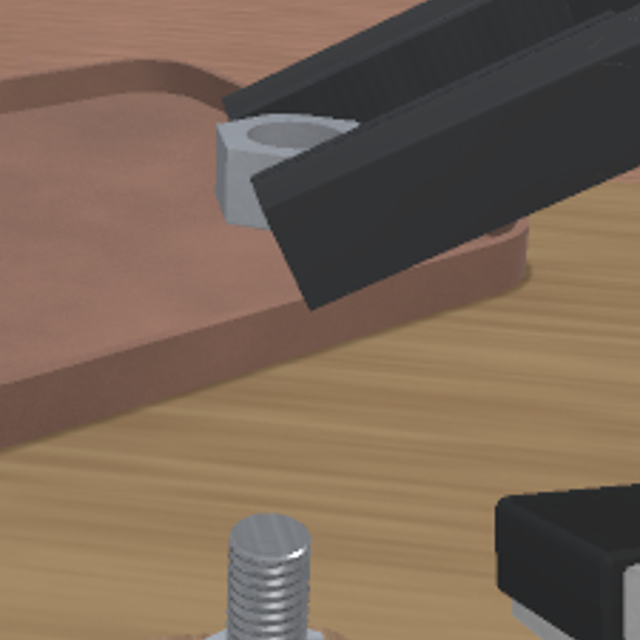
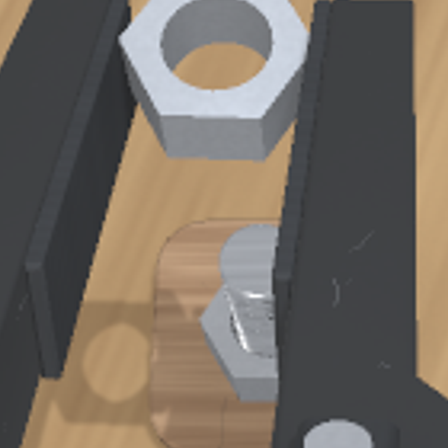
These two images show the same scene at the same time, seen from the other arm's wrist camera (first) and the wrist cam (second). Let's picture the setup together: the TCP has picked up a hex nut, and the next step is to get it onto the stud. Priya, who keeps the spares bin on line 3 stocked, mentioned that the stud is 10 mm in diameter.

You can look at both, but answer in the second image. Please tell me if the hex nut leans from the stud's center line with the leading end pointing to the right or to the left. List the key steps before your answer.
Leading end at (222, 88)
10 mm back along its center line: (215, 33)
If it were straight, that would be at (211, 33)
The difference has a component of 4.3 px to the right
At about 10.8 px/mm, that's 4.3 / 10.8 = 0.4 mm
Its rear end leans asin(0.4 / 10) = 2° that way, so its leading end points to the left
Answer: left

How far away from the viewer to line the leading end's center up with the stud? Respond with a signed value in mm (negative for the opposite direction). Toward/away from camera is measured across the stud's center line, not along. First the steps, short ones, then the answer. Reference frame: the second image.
The second image: leading end at (222, 88), stud at (259, 259)
The first image: leading end at (292, 208), stud at (270, 534)
Let g be the gap along the axis, d the offset away from the second image's camera, and s the offset to the right in the second image
s ≈ -0.2 mm
In the second image it looks 16.9 mm out along the axis: 0.43 g + 0.9 d = 16.9
In the first image it looks 34.6 mm out along the axis: 0.83 g - 0.23 d + 0.51 s = 34.6
Solving: g = 41.5 mm, d = -1.1 mm
Answer: 1.1
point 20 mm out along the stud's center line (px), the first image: (275, 383)
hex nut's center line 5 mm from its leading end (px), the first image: (293, 165)
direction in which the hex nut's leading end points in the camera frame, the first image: [-0.02, 0.97, 0.25]
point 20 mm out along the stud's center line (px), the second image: (242, 180)
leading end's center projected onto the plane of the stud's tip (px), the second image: (259, 268)
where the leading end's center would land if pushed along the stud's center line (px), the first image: (279, 533)

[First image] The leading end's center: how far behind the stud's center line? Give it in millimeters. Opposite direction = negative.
0.3

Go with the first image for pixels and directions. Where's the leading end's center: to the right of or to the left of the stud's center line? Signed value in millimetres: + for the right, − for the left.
1.1
